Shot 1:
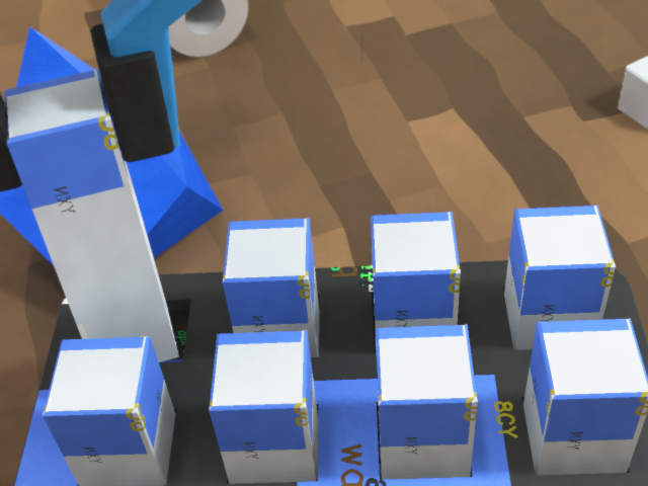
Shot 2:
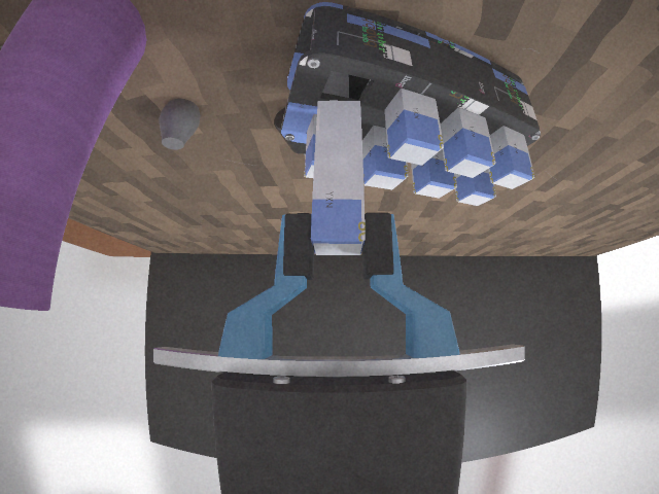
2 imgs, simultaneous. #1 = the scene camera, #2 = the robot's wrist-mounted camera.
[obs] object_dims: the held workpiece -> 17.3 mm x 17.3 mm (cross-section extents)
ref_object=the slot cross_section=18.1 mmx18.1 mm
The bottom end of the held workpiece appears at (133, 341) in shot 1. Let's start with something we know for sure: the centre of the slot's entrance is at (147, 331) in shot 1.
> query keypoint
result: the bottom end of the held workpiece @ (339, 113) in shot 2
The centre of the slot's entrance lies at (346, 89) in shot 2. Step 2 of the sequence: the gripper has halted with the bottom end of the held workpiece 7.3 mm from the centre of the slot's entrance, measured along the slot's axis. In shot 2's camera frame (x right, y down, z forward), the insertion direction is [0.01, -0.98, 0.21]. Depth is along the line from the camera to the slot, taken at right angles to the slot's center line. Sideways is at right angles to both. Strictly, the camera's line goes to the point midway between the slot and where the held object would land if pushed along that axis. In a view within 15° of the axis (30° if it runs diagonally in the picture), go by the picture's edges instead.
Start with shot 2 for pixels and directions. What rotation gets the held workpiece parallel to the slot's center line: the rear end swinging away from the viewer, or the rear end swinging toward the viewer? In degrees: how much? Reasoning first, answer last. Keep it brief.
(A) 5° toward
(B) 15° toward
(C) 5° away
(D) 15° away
Tip at (339, 113)
50 mm back along its center line: (338, 218)
If it were straight, that would be at (337, 222)
The difference has a component of 3.6 px toward the viewer
At about 0.84 px/mm, that's 3.6 / 0.84 = 4.3 mm
Its rear end leans asin(4.3 / 50) = 5° that way, so its tip points away from the viewer
=> C

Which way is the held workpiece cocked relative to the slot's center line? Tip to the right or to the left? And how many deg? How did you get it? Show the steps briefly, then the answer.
Tip at (339, 113)
50 mm back along its center line: (338, 218)
If it were straight, that would be at (337, 222)
The difference has a component of 0.6 px to the right
At about 2.76 px/mm, that's 0.6 / 2.76 = 0.2 mm
Its rear end leans asin(0.2 / 50) = 0° that way
=> 0°

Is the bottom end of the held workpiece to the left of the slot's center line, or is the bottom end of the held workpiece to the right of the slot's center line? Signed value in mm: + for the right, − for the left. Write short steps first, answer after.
Tip at (339, 113), slot at (346, 89)
Gap along the axis ≈ 7.3 mm
Pushed straight in, it lands at (339, 100)
Its miss has a component of 6.8 px to the left
Scale that way ≈ 2.31 px/mm
Offset = 6.8 / 2.31 = 2.9 mm
=> -2.9

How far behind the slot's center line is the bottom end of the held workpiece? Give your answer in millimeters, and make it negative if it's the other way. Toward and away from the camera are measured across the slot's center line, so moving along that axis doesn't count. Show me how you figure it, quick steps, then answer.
Shot 2: tip at (339, 113), slot at (346, 89)
Shot 1: tip at (133, 341), slot at (147, 331)
Let g be the gap along the axis, d the offset away from shot 2's camera, and s the offset to the right in shot 2
s ≈ -2.9 mm
In shot 2 it looks 10.7 mm out along the axis: 0.74 g + 0.67 d + 0.01 s = 10.7
In shot 1 it looks -1.1 mm out along the axis: 0.65 g - 0.76 d - 0.05 s = -1.1
Solving: g = 7.3 mm, d = 7.9 mm
=> 7.9

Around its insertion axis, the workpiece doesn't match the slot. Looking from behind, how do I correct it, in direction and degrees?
Clockwise by 17°
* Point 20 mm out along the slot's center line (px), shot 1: (128, 273)
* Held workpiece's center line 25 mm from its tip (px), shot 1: (105, 256)
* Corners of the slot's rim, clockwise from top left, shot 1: (115, 302), (191, 299), (182, 361), (102, 364)
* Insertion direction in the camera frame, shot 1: [0.07, 0.69, 0.72]
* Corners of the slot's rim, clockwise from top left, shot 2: (331, 70), (374, 80), (358, 105), (320, 98)
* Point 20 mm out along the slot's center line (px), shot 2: (346, 126)
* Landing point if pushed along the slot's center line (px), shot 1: (140, 361)

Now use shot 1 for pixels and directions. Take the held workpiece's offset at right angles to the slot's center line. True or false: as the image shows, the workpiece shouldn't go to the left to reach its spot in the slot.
True

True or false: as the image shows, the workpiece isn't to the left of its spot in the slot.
False
